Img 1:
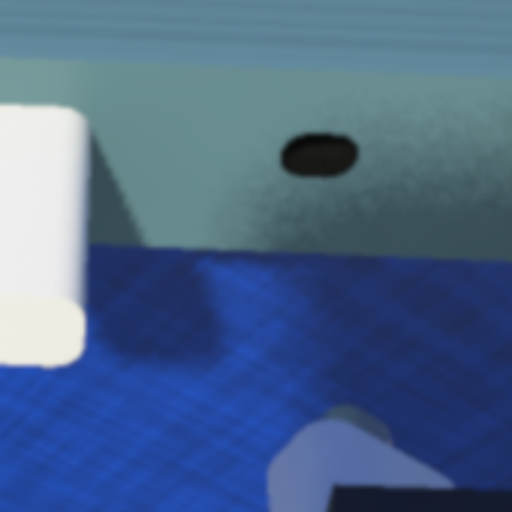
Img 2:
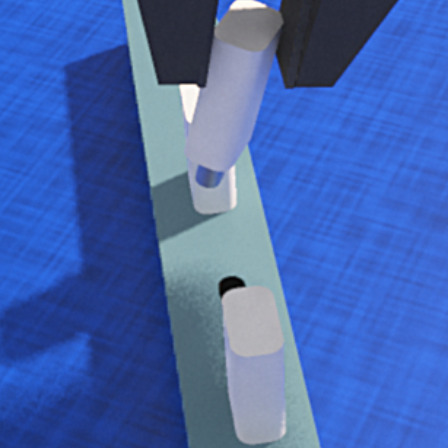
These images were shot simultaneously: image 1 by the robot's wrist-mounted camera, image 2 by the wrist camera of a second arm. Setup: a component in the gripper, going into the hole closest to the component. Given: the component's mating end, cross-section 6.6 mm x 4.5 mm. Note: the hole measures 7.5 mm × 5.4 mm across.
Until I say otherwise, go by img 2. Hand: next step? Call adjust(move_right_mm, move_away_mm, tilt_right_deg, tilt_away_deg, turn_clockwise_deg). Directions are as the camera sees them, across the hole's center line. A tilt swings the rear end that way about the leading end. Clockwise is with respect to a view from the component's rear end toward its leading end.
adjust(2.8, 1.5, -15, -4, -28)
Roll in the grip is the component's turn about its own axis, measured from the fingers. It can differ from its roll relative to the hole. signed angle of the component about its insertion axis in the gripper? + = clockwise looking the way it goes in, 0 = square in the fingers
+29°
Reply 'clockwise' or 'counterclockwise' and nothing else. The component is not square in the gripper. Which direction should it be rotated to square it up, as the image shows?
counterclockwise
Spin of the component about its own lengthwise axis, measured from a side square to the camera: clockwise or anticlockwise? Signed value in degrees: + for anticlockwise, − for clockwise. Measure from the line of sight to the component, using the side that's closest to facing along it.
-11
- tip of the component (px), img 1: [352, 431]
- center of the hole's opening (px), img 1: [319, 155]
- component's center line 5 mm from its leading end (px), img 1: [358, 467]
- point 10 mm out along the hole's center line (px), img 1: [326, 230]
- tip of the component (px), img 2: [209, 177]
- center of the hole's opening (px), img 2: [232, 289]
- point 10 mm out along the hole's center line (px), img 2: [230, 253]
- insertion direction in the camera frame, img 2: [0.06, 0.68, 0.73]
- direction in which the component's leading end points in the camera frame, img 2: [-0.20, 0.72, 0.67]
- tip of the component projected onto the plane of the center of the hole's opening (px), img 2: [218, 296]
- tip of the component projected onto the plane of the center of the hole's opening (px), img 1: [325, 180]
